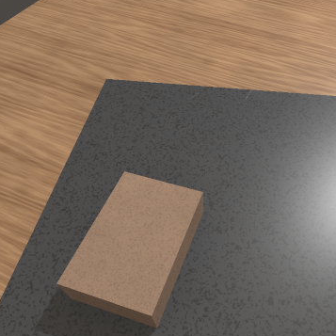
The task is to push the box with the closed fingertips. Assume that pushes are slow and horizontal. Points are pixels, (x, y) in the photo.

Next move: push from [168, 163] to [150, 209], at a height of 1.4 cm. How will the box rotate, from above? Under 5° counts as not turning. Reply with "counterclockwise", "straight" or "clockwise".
straight
